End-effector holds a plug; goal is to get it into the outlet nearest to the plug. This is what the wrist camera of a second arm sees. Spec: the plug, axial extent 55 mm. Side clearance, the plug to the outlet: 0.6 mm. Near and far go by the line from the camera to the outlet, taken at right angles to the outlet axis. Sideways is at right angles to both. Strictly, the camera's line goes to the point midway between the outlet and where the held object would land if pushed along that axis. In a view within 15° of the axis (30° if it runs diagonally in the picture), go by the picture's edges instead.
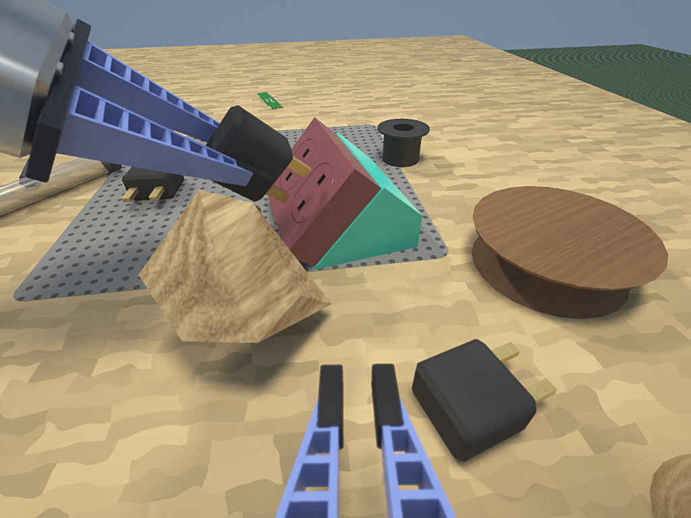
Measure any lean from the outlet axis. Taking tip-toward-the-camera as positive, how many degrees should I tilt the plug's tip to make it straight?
4 degrees

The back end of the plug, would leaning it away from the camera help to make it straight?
Yes

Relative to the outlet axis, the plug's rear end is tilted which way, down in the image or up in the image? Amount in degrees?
1° down

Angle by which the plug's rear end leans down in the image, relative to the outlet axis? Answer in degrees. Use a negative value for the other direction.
1

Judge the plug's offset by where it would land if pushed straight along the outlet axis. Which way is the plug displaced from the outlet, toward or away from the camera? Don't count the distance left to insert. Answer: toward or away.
toward

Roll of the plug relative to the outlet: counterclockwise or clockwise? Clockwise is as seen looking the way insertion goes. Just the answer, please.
clockwise

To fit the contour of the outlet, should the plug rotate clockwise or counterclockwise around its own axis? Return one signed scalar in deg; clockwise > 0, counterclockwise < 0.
-5

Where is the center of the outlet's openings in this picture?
(311, 192)

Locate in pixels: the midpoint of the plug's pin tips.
(297, 185)

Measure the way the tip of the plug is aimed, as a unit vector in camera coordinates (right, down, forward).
[0.69, 0.32, 0.65]

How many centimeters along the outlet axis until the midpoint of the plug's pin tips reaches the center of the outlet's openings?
1.26 cm

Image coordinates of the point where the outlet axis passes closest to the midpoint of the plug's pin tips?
(295, 183)

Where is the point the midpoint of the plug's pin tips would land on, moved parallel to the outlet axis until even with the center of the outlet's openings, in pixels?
(313, 195)

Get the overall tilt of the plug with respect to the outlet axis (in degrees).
4
